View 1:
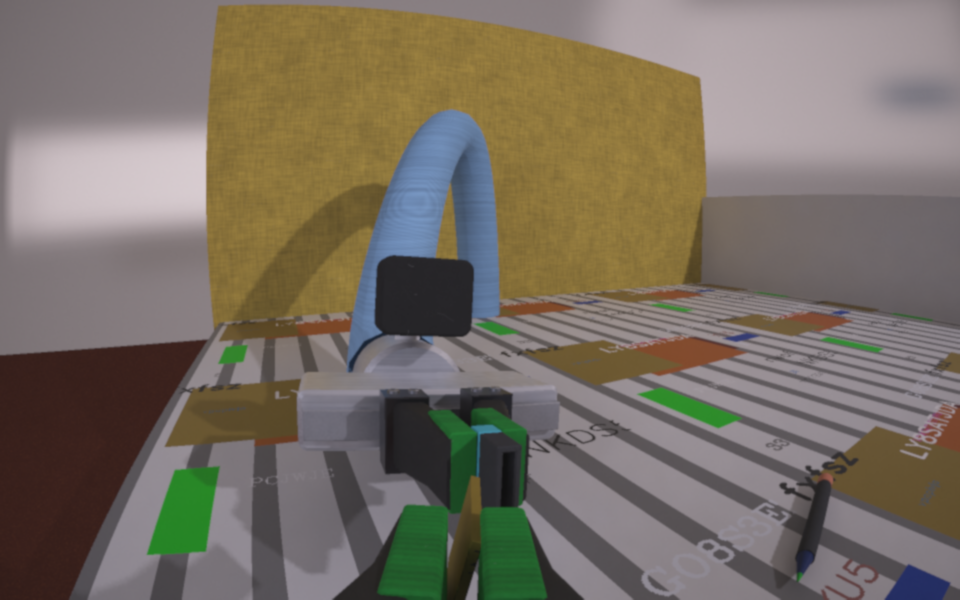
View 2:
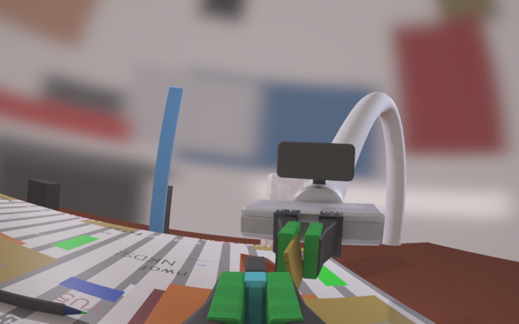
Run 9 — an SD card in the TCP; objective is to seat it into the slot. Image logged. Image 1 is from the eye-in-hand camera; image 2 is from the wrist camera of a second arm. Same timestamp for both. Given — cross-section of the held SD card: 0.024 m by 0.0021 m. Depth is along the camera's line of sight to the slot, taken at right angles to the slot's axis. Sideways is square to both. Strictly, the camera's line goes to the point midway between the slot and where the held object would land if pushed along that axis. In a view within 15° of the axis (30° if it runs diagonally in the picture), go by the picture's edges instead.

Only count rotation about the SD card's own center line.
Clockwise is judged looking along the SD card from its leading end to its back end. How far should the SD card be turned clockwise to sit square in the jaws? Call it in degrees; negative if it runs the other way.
12

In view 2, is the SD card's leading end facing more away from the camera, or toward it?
Toward
